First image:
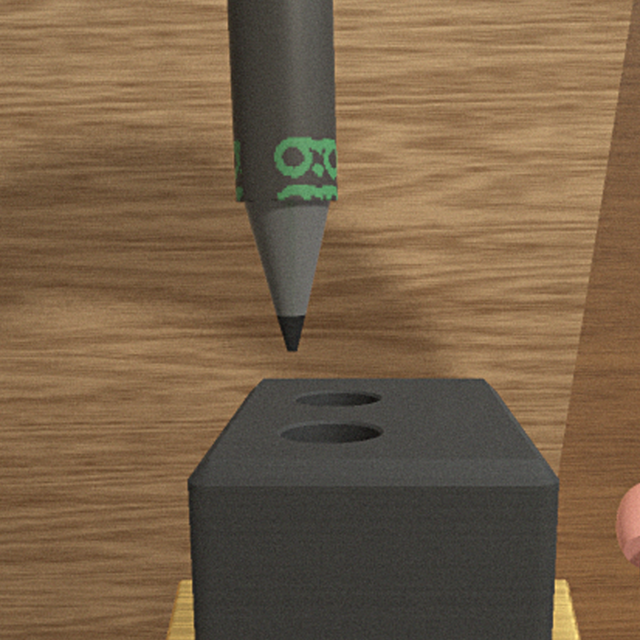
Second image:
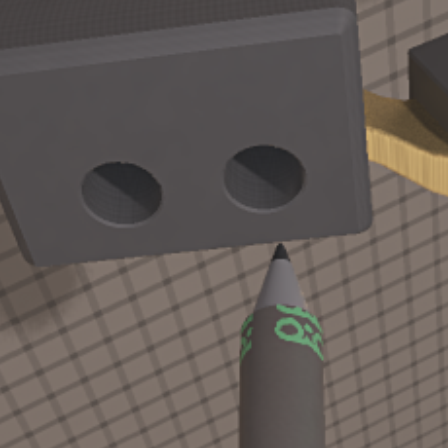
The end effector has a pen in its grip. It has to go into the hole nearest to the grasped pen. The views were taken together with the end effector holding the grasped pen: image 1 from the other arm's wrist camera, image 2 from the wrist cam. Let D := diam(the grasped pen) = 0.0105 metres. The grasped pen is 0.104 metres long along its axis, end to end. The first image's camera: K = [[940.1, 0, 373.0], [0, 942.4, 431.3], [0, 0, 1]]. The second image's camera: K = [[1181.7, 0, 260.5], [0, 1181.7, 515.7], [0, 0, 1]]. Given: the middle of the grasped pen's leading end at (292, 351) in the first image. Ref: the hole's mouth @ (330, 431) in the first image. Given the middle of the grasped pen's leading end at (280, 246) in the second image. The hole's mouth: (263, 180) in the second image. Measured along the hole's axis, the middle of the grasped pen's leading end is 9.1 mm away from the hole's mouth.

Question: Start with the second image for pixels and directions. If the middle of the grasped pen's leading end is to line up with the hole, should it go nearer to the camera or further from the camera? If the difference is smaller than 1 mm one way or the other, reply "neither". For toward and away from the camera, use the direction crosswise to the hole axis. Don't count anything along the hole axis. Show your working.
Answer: The second image: leading end at (280, 246), hole at (263, 180)
The first image: leading end at (292, 351), hole at (330, 431)
Let g be the gap along the axis, d the offset away from the second image's camera, and s the offset to the right in the second image
s ≈ 2.2 mm
In the second image it looks 8.7 mm out along the axis: 0.65 g + 0.76 d - 0.01 s = 8.7
In the first image it looks 8.6 mm out along the axis: 0.98 g + 0.04 d - 0.22 s = 8.6
Solving: g = 9.1 mm, d = 3.7 mm
Answer: Nearer
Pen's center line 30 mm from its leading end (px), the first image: (282, 53)
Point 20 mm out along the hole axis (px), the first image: (328, 247)
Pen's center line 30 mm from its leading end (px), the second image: (281, 422)
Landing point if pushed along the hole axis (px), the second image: (279, 200)
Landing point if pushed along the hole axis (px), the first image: (293, 434)
